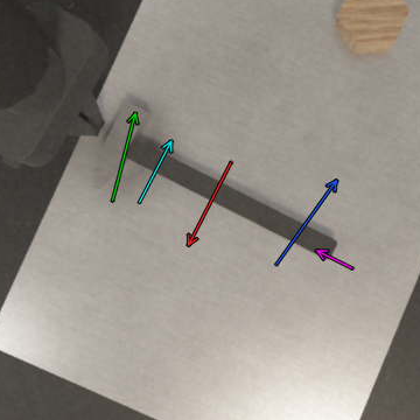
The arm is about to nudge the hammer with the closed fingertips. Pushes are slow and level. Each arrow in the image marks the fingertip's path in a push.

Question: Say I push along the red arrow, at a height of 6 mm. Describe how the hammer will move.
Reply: It slides, and turns clockwise by about 40° (seen from above).
